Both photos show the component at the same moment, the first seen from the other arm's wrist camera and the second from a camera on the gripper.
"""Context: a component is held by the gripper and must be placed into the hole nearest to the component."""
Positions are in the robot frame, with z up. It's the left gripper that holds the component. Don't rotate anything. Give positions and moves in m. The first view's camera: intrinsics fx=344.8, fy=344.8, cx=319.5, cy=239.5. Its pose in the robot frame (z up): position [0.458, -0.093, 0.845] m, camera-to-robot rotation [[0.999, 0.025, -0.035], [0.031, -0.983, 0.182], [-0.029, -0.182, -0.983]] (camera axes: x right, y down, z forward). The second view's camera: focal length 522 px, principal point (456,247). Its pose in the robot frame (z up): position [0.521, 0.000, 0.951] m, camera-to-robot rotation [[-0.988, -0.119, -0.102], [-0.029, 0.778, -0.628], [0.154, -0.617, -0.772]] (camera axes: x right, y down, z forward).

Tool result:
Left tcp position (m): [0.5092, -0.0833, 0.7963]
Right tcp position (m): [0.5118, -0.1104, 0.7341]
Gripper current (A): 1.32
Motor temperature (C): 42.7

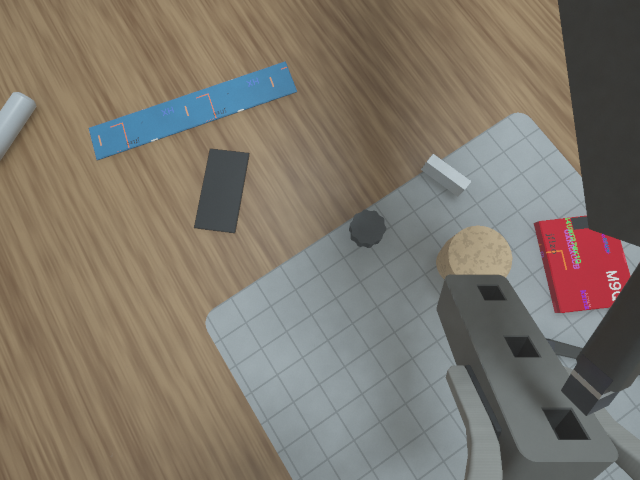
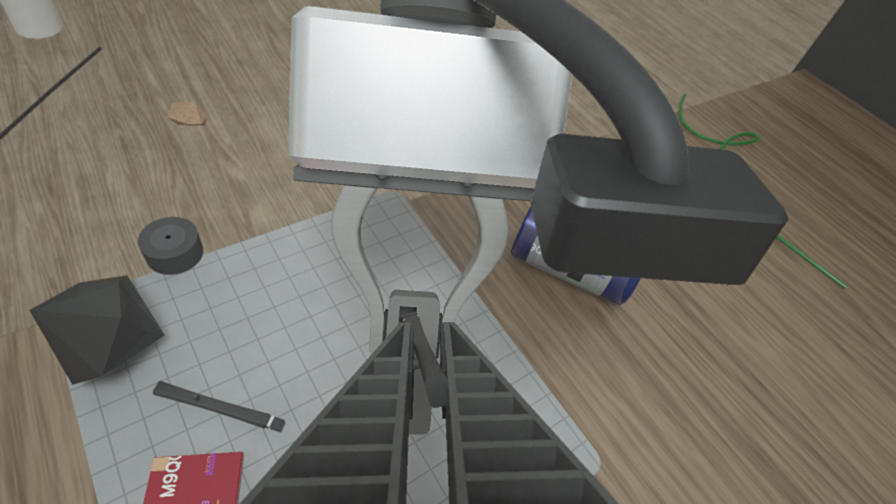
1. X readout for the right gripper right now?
0.5118 m
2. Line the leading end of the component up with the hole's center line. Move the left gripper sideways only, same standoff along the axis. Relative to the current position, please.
[0.0014, 0.0005, -0.0005]
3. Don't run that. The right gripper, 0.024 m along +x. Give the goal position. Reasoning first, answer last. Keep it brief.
Now at [0.5118, -0.1104, 0.7341]
Move by [0.0240, 0.0000, 0.0000]
x: 0.5118 + 0.0240 = 0.5358
y: -0.1104 + 0.0000 = -0.1104
z: 0.7341 + 0.0000 = 0.7341
Answer: [0.5358, -0.1104, 0.7341]
